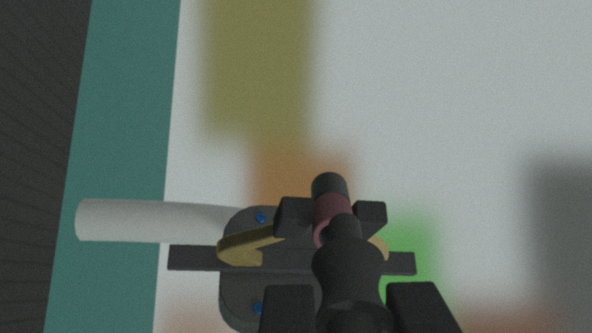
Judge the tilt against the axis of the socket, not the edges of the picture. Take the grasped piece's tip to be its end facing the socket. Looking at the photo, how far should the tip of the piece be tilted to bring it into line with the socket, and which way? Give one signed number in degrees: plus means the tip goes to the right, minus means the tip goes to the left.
-2°

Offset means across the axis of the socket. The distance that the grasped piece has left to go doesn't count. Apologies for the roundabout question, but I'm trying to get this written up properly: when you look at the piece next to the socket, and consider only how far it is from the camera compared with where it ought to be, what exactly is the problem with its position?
It's too close to the camera

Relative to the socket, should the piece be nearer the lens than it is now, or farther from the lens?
Farther

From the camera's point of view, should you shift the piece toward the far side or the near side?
The far side

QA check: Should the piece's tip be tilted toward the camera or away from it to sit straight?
The tip should be tilted 7° away from the camera.

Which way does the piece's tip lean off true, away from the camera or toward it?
Toward

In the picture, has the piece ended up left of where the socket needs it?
No
